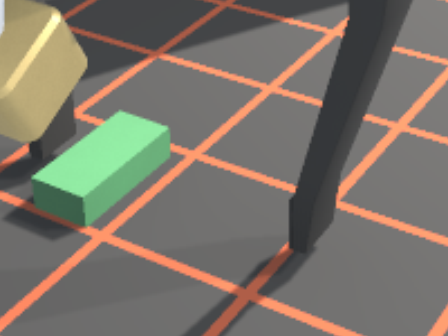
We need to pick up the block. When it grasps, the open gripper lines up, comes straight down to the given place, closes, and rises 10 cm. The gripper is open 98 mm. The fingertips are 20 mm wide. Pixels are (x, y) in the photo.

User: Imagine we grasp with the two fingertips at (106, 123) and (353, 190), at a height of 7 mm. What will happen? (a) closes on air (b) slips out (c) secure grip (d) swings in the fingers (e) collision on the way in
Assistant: b
